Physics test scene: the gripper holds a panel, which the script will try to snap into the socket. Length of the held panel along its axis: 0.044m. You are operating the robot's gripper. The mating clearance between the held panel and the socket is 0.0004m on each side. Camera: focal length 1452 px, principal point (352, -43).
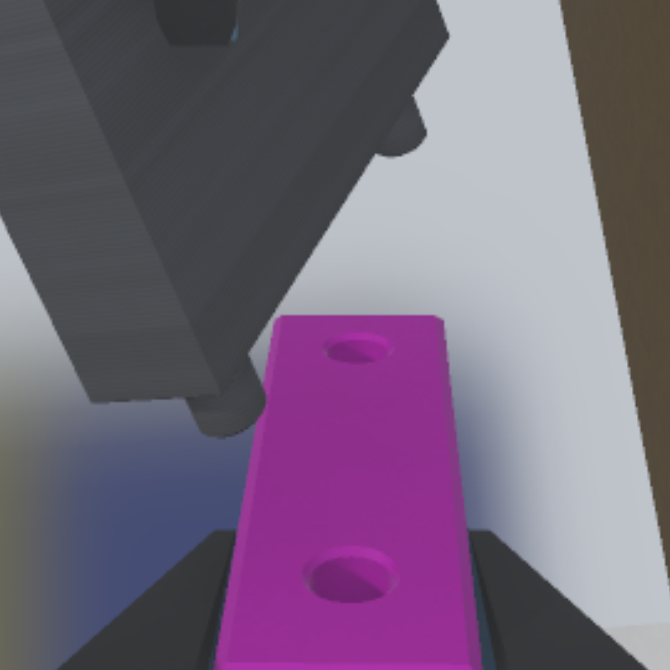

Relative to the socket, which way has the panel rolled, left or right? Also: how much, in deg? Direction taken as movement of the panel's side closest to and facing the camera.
Left, 22°

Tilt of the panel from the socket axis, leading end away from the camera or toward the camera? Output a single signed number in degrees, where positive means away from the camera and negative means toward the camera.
9

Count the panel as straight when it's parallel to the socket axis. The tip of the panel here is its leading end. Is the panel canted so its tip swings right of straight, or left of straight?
Right

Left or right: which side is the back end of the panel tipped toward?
Left

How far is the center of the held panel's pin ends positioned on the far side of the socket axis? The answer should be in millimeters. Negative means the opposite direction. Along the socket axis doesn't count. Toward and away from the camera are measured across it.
1.3

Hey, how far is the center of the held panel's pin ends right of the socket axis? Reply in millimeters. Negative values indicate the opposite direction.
-2.4
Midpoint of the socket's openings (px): (354, 443)
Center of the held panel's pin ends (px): (329, 263)
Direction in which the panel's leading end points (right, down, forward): [0.34, 0.89, 0.29]
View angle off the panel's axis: 62°
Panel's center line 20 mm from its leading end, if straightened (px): (328, 64)
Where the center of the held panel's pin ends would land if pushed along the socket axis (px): (330, 437)
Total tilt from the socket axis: 22°
